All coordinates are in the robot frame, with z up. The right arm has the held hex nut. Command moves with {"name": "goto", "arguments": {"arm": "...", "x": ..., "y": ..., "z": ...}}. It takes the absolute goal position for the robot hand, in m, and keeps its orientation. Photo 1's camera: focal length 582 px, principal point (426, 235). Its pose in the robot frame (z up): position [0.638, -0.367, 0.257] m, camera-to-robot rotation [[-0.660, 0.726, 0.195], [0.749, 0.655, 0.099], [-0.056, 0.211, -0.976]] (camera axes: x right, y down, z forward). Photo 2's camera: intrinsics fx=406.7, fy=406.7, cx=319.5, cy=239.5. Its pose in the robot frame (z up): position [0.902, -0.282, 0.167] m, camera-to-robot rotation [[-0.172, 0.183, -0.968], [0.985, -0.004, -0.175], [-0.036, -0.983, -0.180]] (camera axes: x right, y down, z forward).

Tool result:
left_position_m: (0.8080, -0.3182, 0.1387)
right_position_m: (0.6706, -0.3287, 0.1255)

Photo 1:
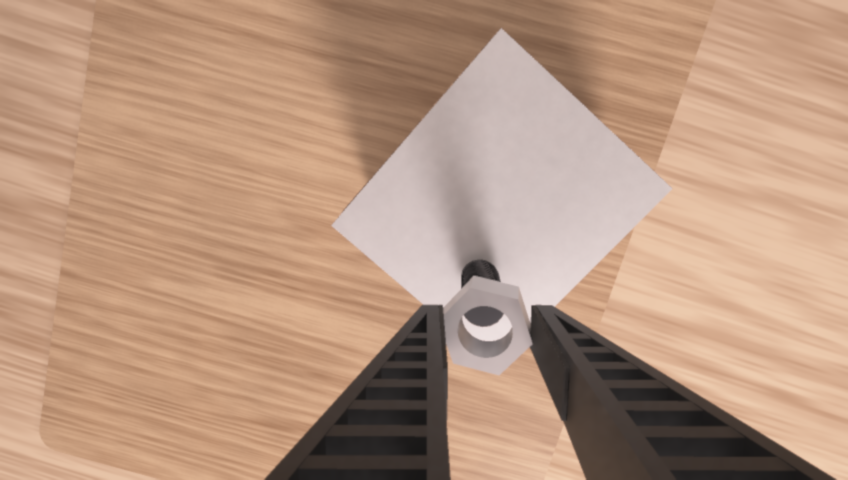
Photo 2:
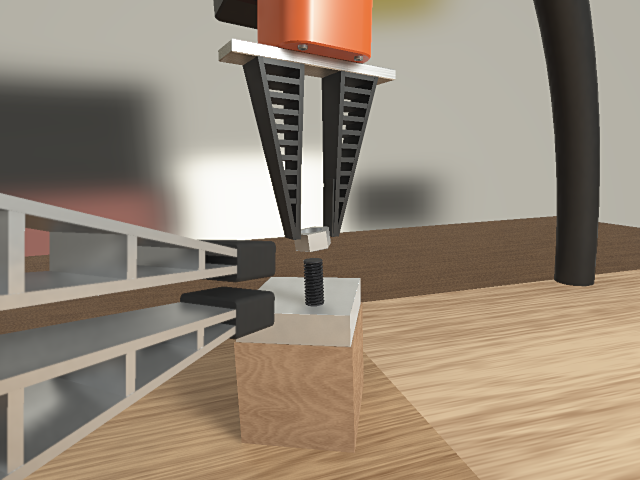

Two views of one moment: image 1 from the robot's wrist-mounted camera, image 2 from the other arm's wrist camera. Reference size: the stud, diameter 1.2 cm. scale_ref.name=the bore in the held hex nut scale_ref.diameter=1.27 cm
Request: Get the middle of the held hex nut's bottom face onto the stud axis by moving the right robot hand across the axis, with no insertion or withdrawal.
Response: {"name": "goto", "arguments": {"arm": "right", "x": 0.6711, "y": -0.3293, "z": 0.1255}}
